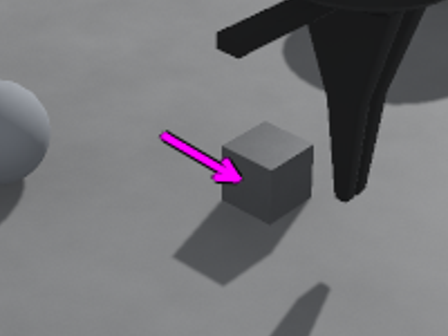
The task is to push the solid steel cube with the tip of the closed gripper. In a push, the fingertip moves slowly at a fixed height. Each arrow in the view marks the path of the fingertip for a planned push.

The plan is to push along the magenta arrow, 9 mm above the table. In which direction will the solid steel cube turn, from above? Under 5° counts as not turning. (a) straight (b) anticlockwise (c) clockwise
b
